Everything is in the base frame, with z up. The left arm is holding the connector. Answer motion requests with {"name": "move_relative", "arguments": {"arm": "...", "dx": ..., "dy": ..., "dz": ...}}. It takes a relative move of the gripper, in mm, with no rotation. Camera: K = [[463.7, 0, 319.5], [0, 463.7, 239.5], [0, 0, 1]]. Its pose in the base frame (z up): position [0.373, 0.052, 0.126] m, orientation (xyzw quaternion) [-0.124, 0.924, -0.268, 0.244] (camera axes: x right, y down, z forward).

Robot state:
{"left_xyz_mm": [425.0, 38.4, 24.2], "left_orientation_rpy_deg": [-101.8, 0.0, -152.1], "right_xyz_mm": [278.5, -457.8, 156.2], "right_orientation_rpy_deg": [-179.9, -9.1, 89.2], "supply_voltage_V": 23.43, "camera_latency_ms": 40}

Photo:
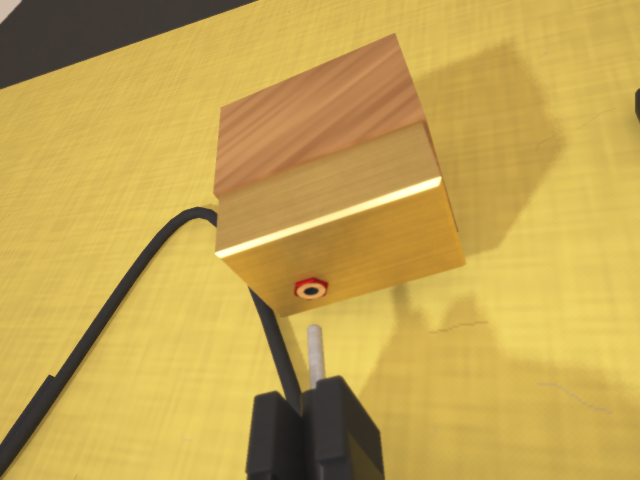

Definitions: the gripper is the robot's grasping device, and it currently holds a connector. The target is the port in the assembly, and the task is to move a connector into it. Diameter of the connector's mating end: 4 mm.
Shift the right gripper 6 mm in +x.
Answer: {"name": "move_relative", "arguments": {"arm": "right", "dx": 6.0, "dy": 0.0, "dz": 0.0}}
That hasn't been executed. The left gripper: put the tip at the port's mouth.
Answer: {"name": "move_relative", "arguments": {"arm": "left", "dx": 5.2, "dy": -9.8, "dz": 0.0}}
